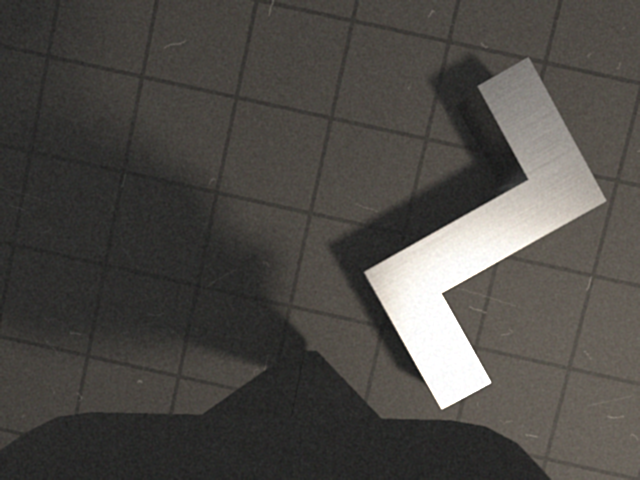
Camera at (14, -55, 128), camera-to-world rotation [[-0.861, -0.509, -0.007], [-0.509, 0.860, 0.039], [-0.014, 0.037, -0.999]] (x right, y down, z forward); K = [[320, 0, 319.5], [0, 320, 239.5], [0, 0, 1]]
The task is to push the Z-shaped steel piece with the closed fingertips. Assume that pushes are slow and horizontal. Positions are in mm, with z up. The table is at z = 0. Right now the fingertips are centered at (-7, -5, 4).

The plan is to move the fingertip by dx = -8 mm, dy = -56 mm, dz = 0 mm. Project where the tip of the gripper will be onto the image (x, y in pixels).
(396, 254)

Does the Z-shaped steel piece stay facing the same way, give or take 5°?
No
